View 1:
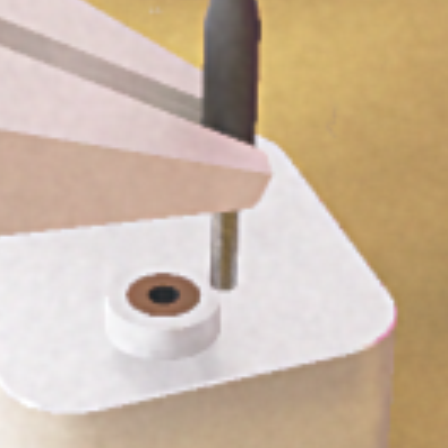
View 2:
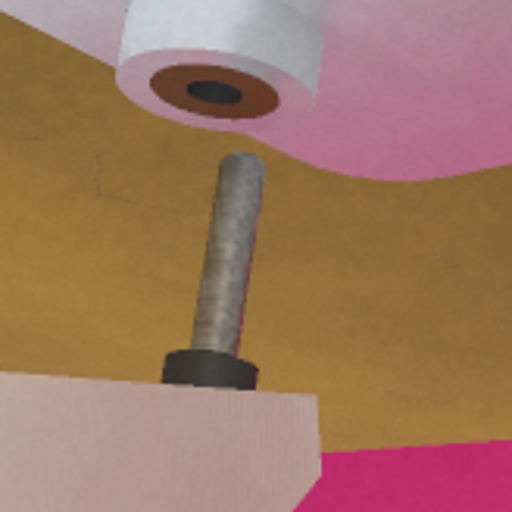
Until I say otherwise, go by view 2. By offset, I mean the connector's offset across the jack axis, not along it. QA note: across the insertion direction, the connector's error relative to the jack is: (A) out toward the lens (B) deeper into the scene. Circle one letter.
B
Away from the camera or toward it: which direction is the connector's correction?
Toward the camera.
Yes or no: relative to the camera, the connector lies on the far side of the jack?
Yes
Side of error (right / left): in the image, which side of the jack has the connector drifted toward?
Right
